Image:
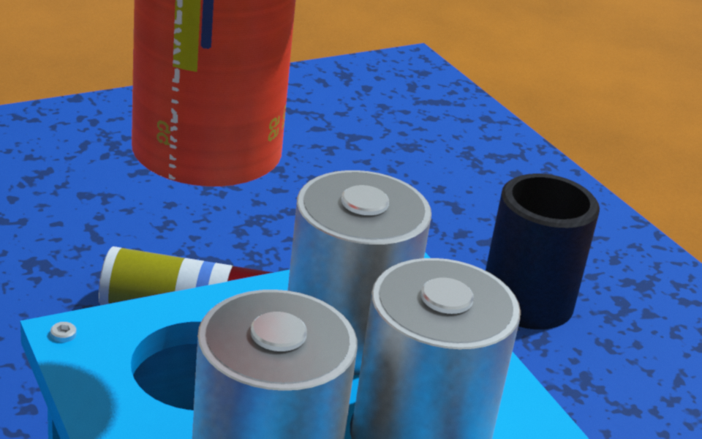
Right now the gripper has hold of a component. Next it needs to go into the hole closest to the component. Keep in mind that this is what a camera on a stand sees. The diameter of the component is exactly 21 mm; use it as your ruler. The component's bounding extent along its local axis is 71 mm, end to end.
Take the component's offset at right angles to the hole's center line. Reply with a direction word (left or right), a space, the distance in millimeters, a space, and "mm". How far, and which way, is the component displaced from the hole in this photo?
left 0.9 mm
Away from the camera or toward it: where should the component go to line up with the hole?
Toward it
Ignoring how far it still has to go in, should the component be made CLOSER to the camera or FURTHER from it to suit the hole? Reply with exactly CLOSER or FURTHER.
CLOSER
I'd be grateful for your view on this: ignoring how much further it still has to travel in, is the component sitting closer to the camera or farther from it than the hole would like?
farther
